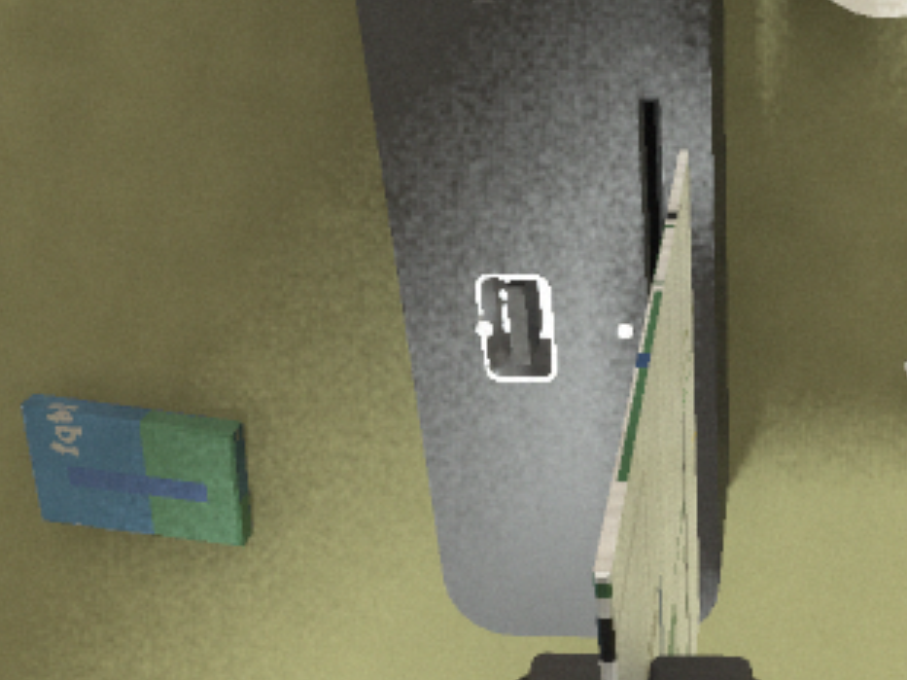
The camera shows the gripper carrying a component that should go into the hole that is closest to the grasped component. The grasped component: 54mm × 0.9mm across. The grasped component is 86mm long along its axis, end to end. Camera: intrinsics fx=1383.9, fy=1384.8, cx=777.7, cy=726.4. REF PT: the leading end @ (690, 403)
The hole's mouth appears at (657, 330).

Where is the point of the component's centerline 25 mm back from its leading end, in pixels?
(679, 505)
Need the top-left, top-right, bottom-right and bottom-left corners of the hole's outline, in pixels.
(643, 112), (654, 112), (670, 514), (660, 514)
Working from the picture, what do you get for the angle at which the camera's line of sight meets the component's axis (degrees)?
23.0
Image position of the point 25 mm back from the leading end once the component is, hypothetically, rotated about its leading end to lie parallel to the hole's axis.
(674, 505)
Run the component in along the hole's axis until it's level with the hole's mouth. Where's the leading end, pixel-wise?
(703, 321)
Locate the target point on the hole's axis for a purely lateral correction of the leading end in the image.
(639, 414)
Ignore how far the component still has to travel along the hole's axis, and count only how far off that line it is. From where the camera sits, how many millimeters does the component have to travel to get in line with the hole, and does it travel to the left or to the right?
5.4 mm, to the left
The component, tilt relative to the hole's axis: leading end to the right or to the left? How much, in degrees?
0.9 degrees left
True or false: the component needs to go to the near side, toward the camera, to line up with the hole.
False
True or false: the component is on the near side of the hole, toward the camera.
True
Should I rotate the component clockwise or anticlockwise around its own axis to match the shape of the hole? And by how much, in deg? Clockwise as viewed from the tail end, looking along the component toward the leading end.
0.2 degrees anticlockwise
